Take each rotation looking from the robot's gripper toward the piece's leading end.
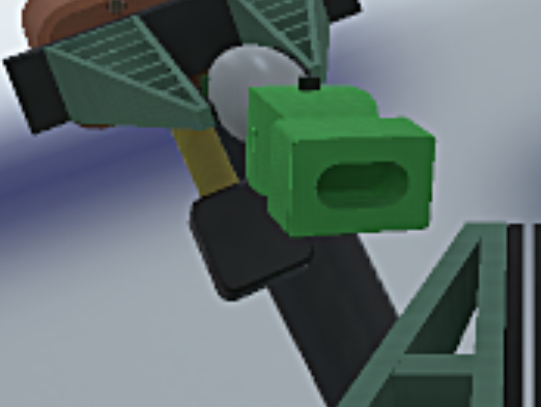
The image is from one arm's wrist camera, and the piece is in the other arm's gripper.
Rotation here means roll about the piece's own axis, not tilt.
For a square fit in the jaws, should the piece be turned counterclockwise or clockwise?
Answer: Clockwise
